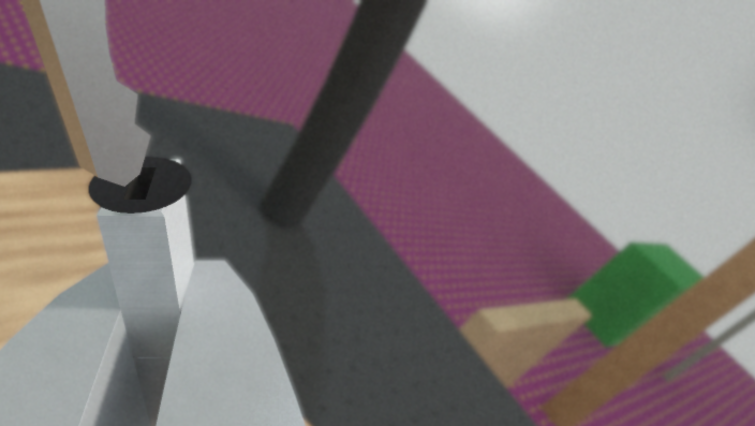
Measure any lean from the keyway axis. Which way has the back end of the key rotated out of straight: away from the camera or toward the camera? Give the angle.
Toward the camera, 10°
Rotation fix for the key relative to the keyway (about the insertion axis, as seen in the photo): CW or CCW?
CCW
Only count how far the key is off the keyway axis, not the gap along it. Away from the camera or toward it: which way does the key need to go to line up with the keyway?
away
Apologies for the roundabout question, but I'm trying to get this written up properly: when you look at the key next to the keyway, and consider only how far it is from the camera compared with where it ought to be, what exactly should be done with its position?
Move it farther from the camera
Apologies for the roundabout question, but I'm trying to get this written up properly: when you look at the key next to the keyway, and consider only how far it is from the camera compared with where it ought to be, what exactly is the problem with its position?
It's too close to the camera
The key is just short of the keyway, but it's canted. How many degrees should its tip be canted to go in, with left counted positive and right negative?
+3°
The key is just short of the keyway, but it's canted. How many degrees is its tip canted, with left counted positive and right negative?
-3°
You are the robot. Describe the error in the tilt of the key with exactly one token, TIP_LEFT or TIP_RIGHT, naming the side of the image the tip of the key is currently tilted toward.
TIP_RIGHT
